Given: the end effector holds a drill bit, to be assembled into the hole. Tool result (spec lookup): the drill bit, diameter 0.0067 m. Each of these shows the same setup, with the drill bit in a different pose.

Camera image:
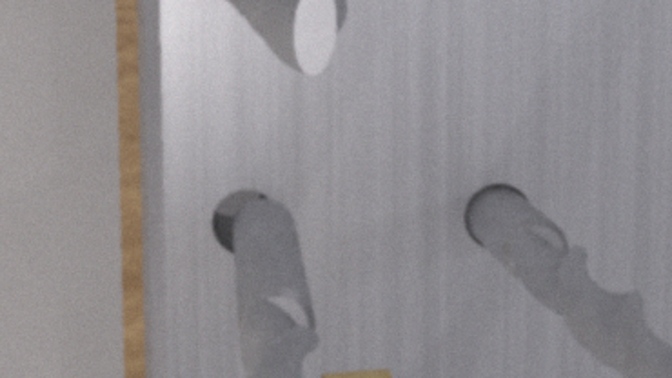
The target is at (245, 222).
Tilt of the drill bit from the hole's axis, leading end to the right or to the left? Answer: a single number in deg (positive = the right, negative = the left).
+4
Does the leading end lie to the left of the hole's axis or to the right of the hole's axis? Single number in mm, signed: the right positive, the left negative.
+1.7
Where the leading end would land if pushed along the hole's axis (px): (261, 221)
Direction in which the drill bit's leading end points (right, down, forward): [0.06, -0.16, 0.99]

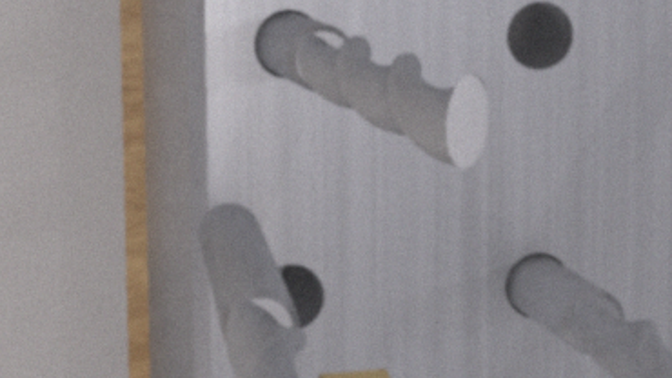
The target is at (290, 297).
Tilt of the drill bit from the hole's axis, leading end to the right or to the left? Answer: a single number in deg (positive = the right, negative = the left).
+5
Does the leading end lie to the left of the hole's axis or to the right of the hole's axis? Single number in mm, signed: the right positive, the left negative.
-6.9
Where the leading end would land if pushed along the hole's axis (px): (228, 231)
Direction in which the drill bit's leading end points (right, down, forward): [-0.01, -0.15, 0.99]

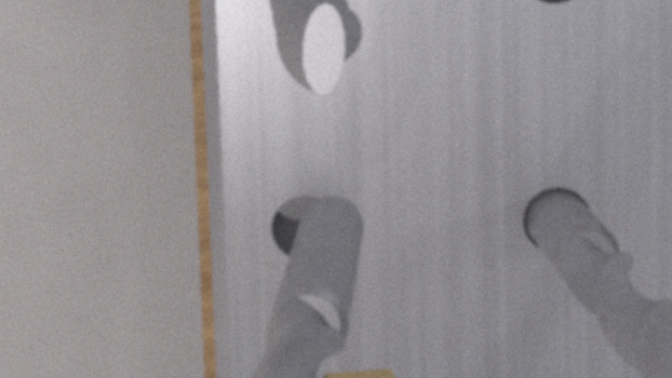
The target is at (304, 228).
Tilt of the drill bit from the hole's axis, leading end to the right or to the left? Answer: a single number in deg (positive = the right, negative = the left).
+6
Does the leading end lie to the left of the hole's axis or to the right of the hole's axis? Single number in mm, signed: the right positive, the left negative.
+2.6
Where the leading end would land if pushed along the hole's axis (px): (329, 210)
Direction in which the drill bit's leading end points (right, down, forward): [0.18, -0.17, 0.97]

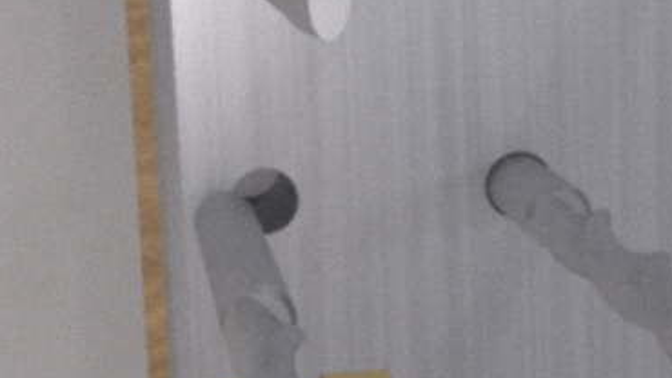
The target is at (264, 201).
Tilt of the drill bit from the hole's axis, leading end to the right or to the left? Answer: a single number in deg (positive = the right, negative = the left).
-1
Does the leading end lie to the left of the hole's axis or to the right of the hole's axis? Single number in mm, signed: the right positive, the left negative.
-4.5
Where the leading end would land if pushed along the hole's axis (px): (222, 215)
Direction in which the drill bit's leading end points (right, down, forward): [-0.02, -0.18, 0.98]
